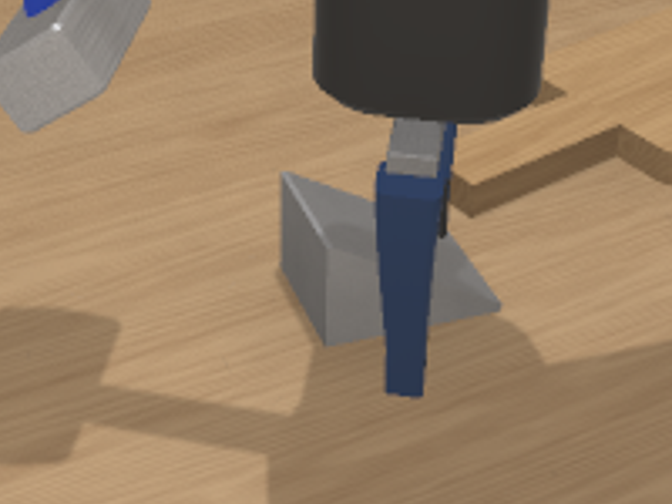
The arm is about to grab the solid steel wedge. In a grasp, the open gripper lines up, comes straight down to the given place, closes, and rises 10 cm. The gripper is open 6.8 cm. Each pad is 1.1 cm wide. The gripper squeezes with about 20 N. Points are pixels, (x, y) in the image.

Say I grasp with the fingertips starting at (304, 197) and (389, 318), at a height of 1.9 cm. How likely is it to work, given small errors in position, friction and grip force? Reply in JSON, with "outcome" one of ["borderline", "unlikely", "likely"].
{"outcome": "likely"}
